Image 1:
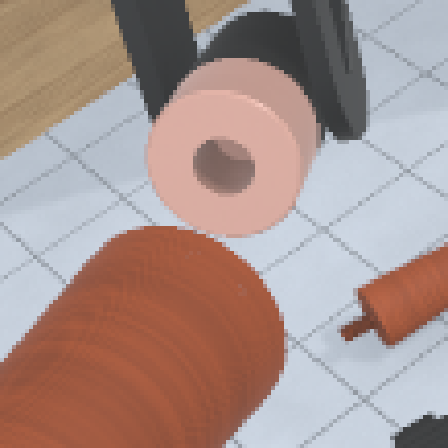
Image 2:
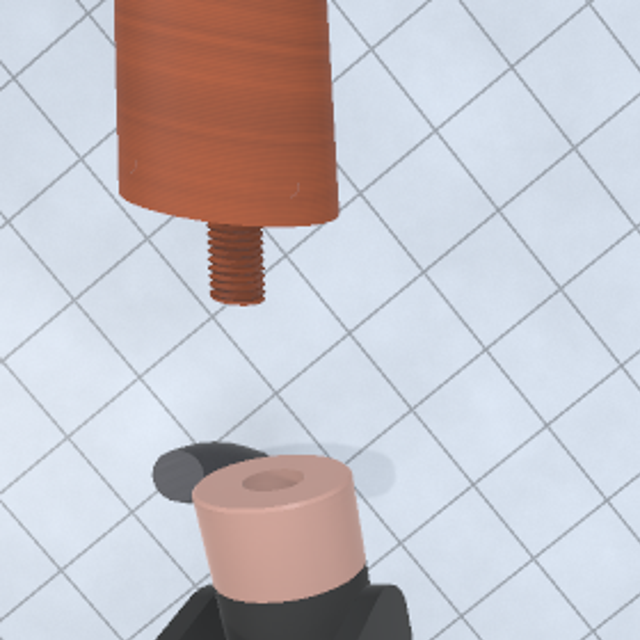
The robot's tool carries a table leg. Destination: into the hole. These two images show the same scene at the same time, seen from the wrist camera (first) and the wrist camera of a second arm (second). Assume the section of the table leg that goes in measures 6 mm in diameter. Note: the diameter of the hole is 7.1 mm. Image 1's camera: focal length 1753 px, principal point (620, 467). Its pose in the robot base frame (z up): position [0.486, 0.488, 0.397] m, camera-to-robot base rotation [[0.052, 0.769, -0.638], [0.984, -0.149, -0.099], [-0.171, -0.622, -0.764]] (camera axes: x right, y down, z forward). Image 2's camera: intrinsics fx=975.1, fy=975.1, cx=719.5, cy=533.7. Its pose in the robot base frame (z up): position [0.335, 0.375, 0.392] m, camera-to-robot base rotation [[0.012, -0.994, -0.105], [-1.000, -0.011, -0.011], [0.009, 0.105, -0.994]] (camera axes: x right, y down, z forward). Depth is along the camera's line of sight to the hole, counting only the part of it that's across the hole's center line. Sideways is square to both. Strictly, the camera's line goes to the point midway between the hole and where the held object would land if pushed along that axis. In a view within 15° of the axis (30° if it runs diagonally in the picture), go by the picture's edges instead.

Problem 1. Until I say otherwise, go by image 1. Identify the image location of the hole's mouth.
(223, 166)

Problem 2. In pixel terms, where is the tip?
(221, 281)

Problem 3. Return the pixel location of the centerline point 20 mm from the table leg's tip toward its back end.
(145, 368)

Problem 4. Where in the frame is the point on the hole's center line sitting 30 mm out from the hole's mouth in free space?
(163, 276)

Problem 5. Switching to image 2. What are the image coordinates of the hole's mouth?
(273, 479)

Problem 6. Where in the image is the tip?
(237, 298)

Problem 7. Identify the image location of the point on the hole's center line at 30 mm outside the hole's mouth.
(222, 224)

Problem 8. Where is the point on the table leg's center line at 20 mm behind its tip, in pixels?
(230, 116)

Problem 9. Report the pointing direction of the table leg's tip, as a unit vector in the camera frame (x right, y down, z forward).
[-0.18, 0.87, 0.45]

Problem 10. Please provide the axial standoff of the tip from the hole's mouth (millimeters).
20.8 mm

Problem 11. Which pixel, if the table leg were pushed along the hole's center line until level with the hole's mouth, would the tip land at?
(270, 463)

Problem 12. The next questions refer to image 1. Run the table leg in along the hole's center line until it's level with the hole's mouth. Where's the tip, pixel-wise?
(258, 205)

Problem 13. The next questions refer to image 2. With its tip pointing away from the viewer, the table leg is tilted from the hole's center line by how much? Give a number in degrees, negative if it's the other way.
6

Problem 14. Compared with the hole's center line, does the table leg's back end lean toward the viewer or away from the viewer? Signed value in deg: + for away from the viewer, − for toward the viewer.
-6

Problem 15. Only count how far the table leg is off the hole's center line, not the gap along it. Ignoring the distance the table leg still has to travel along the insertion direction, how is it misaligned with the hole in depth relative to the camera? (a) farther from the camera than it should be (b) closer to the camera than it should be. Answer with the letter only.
a
